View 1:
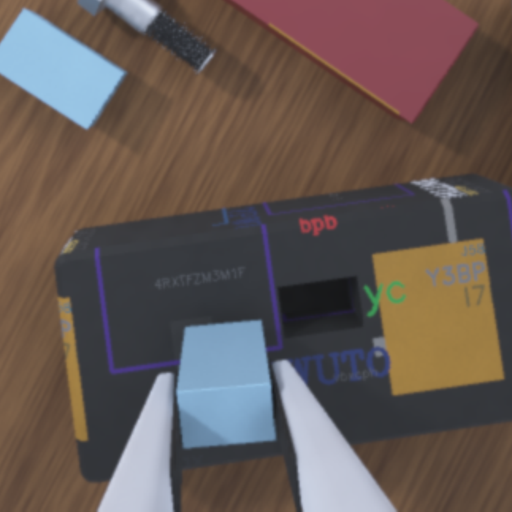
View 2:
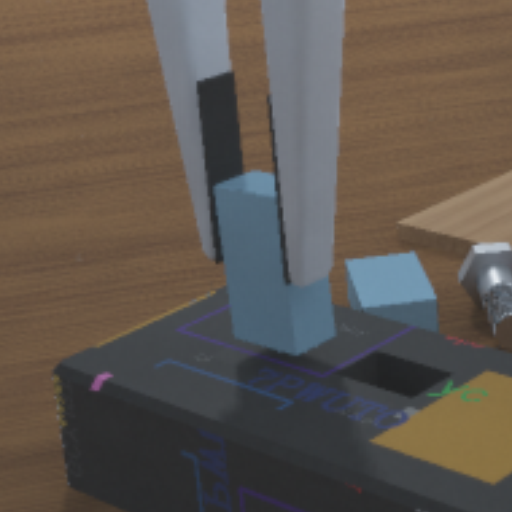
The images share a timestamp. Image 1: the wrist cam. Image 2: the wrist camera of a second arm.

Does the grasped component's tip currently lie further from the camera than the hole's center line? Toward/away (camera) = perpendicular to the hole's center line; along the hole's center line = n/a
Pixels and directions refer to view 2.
Yes
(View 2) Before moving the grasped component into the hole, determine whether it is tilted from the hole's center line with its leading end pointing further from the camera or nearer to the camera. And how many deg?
2° nearer
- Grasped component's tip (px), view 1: [225, 346]
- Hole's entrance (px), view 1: [320, 307]
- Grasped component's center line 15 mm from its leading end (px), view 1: [225, 381]
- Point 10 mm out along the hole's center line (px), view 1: [330, 325]
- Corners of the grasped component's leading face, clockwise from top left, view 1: [185, 326], [260, 319], [265, 365], [190, 372]
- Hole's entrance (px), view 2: [393, 373]
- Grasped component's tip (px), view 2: [284, 337]
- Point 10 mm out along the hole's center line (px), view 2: [389, 315]
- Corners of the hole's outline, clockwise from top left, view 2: [334, 373], [376, 350], [454, 373], [412, 398]
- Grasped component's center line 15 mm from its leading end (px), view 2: [273, 252]
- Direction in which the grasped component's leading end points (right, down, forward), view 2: [0.10, 0.96, 0.26]
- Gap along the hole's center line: 2.9 mm
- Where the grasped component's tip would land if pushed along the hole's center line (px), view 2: [286, 353]
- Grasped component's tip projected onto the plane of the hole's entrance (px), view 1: [224, 340]
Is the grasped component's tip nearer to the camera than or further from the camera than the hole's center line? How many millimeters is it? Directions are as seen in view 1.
0.5 mm further
